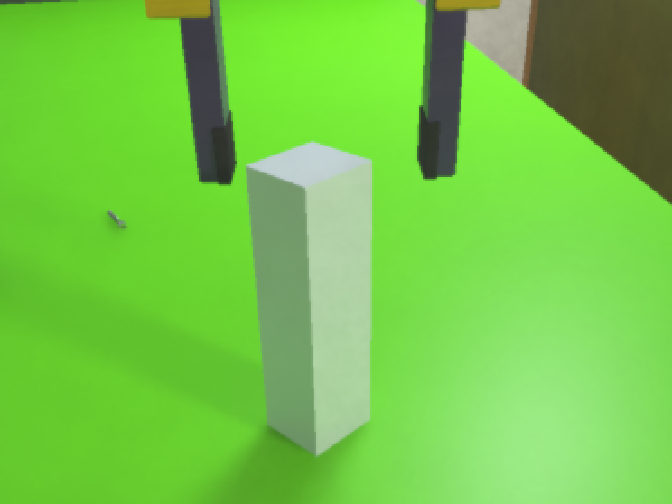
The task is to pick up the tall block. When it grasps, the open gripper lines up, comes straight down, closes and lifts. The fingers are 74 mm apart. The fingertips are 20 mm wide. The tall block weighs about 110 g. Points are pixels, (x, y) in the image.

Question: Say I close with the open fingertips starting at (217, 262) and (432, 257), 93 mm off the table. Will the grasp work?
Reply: No
